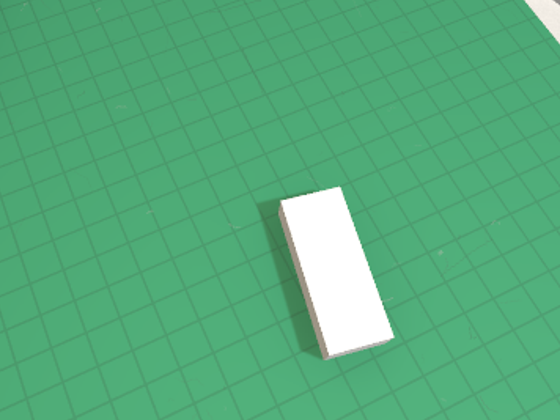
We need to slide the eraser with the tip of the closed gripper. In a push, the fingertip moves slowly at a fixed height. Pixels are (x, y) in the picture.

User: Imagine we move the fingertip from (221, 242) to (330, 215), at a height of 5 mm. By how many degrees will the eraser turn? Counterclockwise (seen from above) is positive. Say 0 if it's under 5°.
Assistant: -40

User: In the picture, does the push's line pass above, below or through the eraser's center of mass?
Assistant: Above it

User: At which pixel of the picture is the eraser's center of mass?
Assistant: (332, 271)

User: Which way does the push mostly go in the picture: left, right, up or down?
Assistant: right
